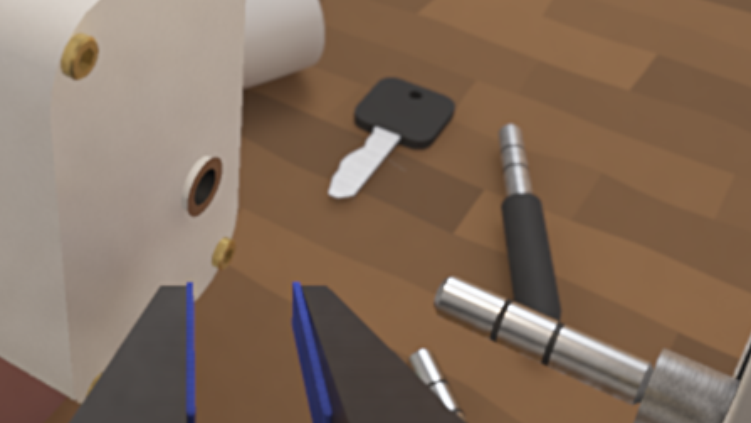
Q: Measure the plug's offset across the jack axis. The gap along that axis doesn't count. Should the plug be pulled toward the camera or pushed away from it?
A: pushed
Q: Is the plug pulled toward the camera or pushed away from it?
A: pulled
